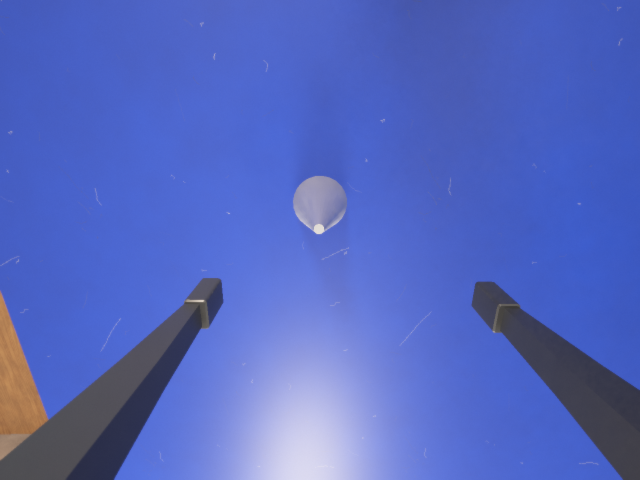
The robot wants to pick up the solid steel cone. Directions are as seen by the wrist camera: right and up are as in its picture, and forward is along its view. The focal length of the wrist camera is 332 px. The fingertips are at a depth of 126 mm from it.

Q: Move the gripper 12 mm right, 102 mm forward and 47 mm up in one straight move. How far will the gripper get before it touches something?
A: All the way
